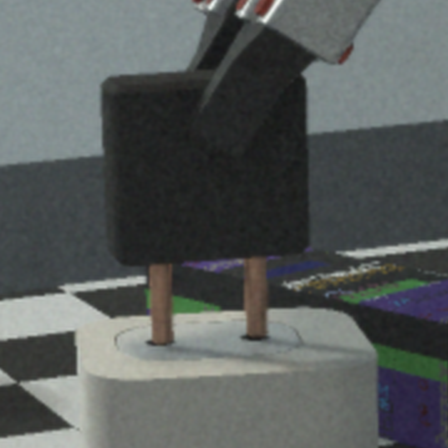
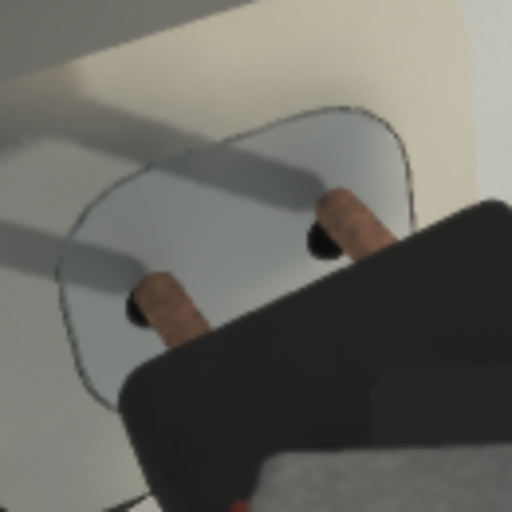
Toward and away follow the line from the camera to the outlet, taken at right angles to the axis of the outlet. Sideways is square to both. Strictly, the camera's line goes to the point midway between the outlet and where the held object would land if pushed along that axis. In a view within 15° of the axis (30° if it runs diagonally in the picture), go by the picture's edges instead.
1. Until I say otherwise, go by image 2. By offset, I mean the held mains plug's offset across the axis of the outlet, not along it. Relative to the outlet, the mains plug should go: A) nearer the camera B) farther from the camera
B
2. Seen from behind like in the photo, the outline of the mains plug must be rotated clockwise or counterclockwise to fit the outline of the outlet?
clockwise
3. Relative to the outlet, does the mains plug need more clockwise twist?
Yes.
